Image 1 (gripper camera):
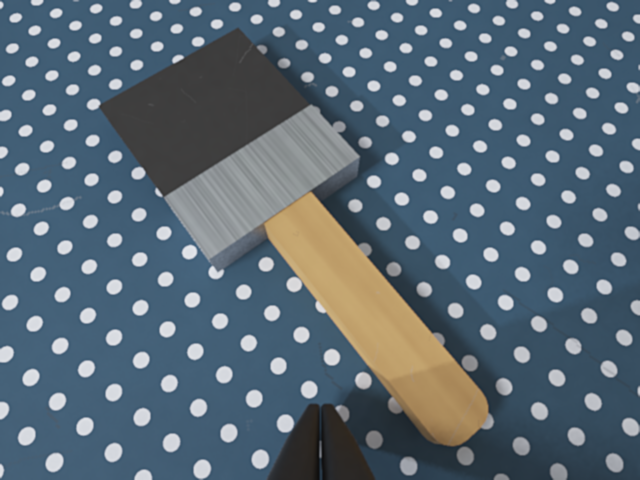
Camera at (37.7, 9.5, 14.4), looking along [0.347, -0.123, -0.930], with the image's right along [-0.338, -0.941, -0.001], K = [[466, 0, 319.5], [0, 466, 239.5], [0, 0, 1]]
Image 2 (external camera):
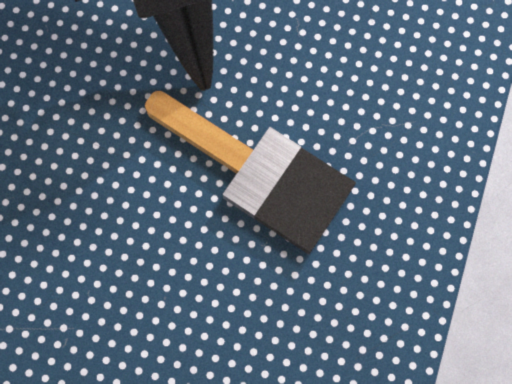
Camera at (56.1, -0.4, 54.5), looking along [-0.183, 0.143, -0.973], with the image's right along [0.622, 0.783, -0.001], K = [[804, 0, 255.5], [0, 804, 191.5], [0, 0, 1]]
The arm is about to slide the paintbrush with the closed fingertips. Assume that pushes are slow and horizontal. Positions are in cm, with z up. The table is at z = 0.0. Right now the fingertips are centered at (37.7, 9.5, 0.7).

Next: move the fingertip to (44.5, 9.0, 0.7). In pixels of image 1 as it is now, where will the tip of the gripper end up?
(265, 205)

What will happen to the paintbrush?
It slides along with almost no turn.

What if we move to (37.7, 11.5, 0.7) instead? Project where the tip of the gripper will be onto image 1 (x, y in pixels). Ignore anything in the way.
(248, 450)
